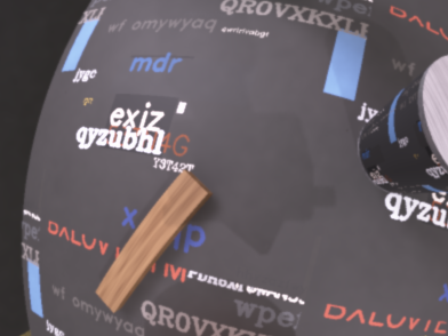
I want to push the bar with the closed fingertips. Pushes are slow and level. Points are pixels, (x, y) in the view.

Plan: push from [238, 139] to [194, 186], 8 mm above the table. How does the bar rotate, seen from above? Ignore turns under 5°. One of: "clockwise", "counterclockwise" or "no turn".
no turn
